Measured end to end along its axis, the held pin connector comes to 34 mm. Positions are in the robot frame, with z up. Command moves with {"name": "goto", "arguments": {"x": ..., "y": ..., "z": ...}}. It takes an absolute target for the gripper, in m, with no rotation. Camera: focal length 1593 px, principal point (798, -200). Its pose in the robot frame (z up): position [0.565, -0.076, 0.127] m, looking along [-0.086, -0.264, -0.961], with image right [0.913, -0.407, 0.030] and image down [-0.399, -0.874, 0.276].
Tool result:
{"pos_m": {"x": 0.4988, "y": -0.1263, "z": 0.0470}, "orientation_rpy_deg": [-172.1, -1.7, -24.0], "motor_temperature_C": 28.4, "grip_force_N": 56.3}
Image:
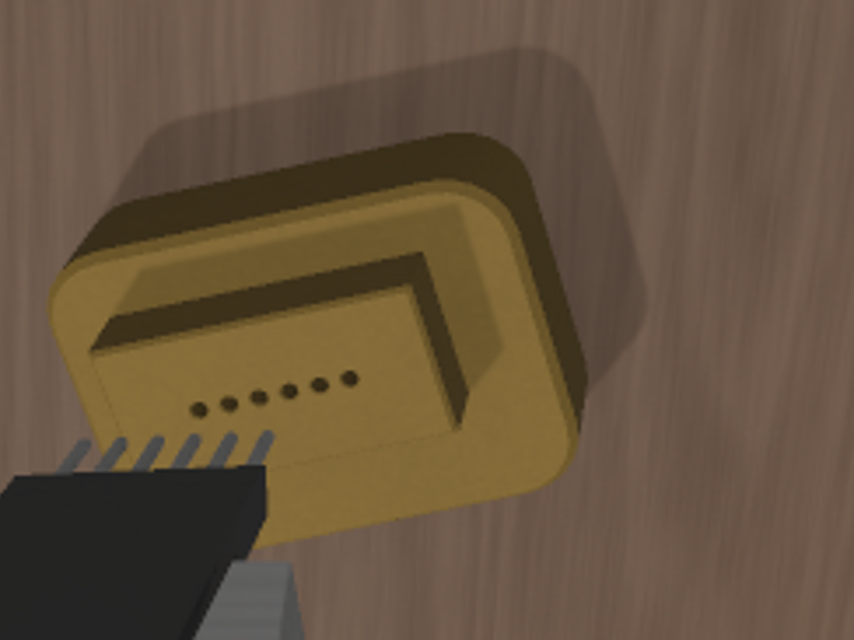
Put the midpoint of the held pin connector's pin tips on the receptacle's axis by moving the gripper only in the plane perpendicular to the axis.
{"name": "goto", "arguments": {"x": 0.4973, "y": -0.1341, "z": 0.0470}}
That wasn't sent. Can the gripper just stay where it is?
{"name": "goto", "arguments": {"x": 0.4988, "y": -0.1263, "z": 0.0470}}
